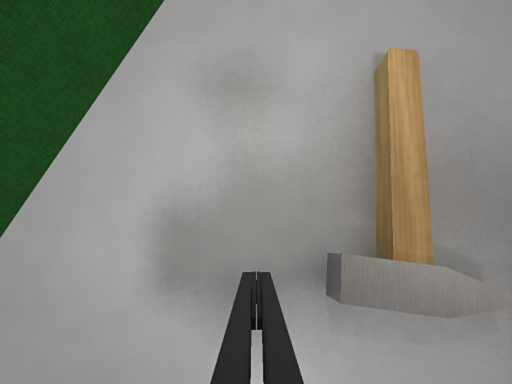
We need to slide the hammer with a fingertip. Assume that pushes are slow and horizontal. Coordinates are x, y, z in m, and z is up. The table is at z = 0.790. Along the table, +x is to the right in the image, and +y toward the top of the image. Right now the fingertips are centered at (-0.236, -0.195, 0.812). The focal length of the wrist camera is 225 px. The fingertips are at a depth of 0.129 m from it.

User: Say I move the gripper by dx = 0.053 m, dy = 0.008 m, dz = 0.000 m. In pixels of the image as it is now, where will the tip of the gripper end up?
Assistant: (346, 262)

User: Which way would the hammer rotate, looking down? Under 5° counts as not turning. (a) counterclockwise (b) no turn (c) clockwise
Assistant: b
